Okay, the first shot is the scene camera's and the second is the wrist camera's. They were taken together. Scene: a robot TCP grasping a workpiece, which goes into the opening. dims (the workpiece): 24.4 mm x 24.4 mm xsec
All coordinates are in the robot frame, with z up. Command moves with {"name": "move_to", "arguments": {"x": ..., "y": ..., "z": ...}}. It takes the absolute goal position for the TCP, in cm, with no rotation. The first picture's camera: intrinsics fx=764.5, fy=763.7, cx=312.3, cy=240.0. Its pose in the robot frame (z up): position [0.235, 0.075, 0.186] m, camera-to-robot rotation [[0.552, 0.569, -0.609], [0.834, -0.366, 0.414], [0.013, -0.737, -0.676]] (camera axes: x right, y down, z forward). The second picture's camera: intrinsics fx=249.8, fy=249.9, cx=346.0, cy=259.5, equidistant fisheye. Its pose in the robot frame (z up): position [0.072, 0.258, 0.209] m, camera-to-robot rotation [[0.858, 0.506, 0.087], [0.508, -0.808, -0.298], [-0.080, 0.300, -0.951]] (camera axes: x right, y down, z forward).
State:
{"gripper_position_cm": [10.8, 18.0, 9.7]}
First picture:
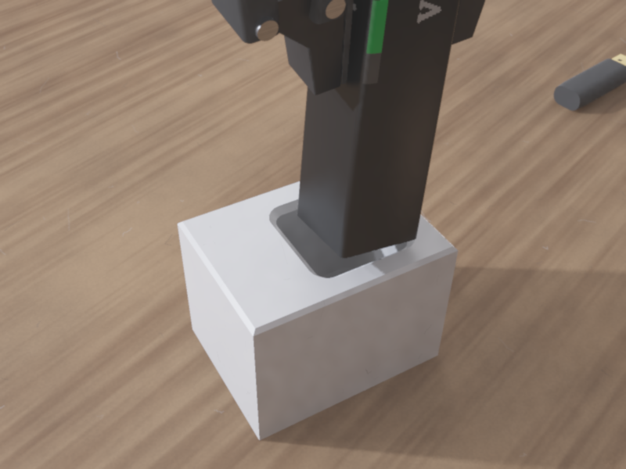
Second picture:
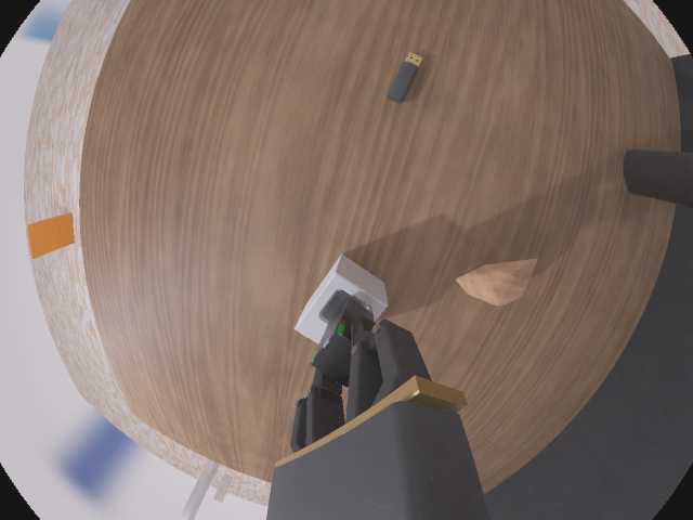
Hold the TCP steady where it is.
{"name": "move_to", "arguments": {"x": 10.8, "y": 18.0, "z": 9.7}}
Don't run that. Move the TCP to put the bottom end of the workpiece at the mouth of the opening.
{"name": "move_to", "arguments": {"x": 10.3, "y": 17.9, "z": 9.4}}
